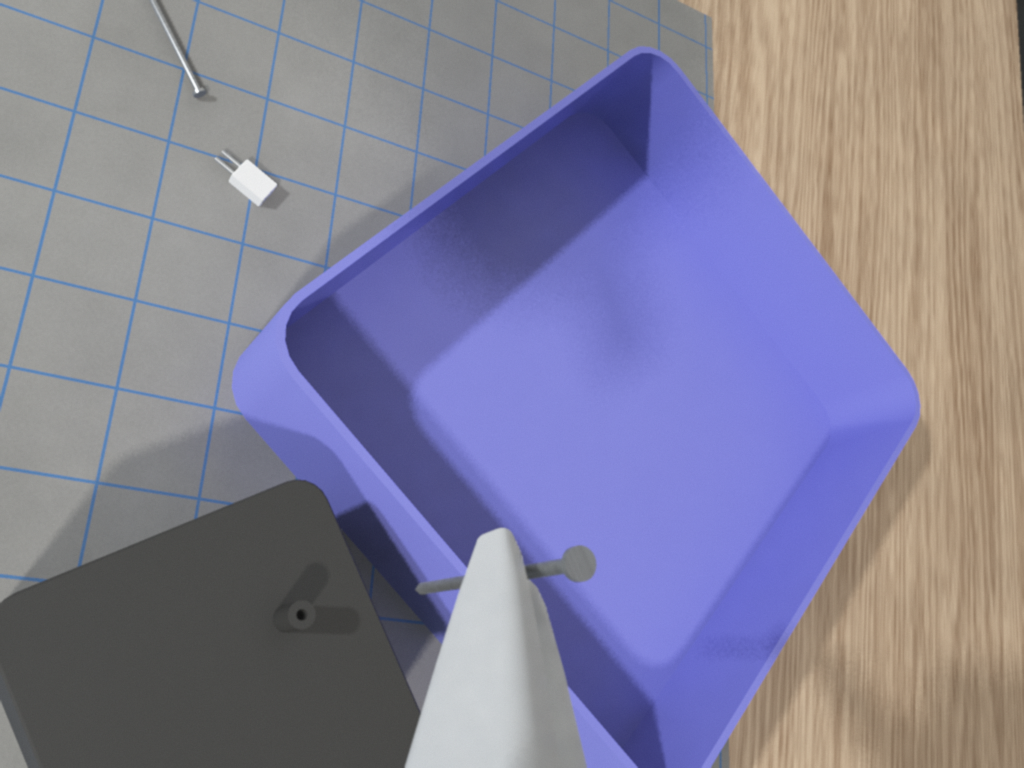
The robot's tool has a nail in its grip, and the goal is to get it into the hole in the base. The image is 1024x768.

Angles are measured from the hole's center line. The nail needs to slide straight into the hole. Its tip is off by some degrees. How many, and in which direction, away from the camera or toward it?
4 degrees, away from the camera.

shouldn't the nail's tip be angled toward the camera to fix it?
yes

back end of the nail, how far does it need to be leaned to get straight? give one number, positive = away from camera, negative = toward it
+4°

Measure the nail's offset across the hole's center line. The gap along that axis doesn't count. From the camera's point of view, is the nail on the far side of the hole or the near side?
The near side
